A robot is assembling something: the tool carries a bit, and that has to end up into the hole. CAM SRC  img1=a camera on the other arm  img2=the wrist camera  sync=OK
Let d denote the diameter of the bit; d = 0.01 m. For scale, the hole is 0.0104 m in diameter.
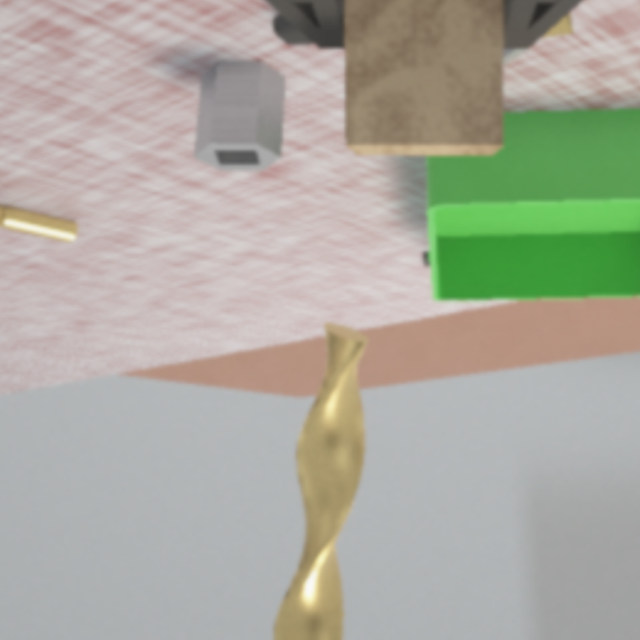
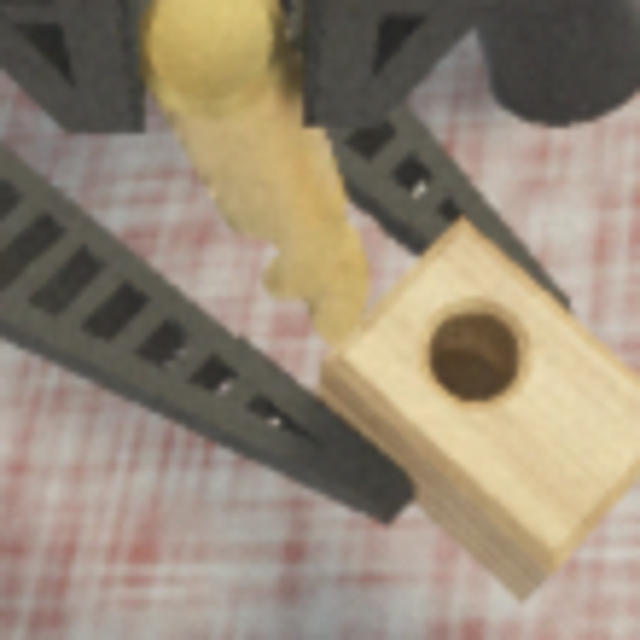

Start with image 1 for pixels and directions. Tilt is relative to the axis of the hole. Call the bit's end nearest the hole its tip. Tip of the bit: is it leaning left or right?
Right.
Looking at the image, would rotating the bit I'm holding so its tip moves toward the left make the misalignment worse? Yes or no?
No
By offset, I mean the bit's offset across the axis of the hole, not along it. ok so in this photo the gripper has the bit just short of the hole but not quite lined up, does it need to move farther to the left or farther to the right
farther to the right
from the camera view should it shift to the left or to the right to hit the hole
to the right
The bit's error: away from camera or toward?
Toward the camera.
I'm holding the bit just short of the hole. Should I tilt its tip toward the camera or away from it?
Toward the camera.
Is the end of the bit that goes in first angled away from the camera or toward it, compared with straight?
away
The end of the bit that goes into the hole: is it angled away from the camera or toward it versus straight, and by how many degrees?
Away from the camera, 3°
